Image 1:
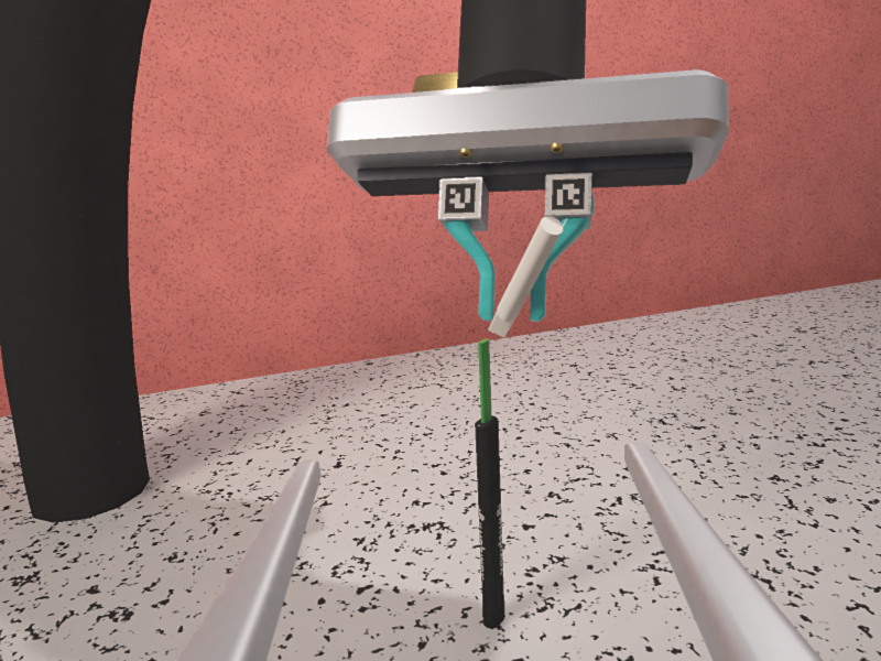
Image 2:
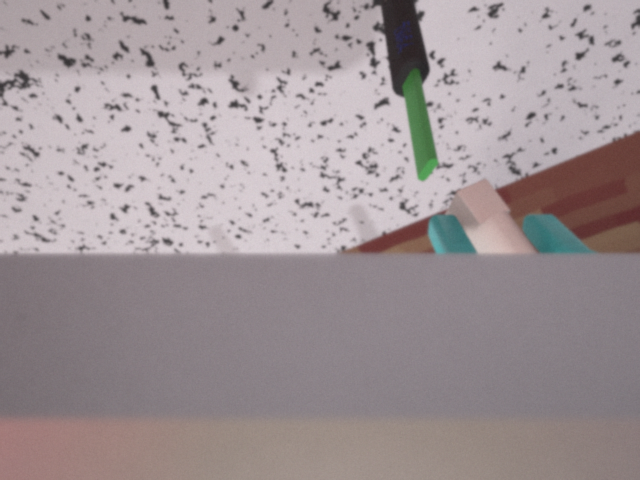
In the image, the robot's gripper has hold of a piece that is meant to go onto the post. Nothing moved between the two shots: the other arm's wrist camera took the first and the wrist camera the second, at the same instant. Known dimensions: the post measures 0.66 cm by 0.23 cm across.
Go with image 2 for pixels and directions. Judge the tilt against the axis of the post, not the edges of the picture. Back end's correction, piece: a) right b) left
b
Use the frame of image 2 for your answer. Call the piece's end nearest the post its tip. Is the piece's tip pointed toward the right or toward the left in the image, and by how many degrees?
Toward the left, 21°
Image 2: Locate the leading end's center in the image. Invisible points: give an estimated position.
(463, 199)
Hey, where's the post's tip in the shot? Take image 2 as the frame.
(427, 170)
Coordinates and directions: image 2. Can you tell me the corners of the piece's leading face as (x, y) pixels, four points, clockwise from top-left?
(456, 190), (486, 177), (469, 206), (441, 219)
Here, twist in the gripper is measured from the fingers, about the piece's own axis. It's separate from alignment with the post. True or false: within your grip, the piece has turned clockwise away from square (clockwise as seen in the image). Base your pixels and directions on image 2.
True
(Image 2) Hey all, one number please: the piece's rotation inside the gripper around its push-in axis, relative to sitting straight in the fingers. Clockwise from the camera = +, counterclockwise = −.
4°
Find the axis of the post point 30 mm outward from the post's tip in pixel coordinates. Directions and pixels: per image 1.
(480, 267)
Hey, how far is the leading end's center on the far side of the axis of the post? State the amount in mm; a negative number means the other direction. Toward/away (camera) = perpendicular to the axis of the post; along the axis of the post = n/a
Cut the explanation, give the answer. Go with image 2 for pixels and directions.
4.3
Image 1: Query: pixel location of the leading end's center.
(499, 327)
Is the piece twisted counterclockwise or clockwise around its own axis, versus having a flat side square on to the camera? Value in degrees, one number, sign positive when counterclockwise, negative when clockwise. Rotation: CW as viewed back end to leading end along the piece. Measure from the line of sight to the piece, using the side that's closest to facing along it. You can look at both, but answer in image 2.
-32
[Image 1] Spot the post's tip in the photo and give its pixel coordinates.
(483, 341)
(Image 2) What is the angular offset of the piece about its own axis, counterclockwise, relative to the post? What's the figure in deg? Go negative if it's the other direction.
22
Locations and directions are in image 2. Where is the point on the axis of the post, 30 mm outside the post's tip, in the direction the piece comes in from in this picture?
(449, 285)
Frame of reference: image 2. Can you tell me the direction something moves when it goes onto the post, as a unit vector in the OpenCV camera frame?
[0.00, -0.76, 0.65]
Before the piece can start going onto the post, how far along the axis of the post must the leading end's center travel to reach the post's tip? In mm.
6.5 mm
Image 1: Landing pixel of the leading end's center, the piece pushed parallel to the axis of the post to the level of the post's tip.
(499, 343)
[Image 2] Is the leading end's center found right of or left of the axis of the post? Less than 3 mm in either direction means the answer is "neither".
right
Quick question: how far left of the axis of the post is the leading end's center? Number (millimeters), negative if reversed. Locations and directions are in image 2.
-5.8
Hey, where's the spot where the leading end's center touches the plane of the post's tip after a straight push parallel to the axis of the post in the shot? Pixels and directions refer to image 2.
(458, 177)
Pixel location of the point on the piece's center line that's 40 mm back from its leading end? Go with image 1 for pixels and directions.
(542, 243)
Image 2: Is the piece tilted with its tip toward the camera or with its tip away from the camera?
It's tilted 23° with its tip toward the camera.
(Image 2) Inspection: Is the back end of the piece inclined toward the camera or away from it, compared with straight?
The back end is inclined 23° away from the camera.
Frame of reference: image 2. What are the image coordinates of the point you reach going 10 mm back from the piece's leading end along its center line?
(490, 237)
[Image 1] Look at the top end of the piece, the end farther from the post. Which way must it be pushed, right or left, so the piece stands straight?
Left
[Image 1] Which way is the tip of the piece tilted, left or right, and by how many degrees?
Left, 24 degrees
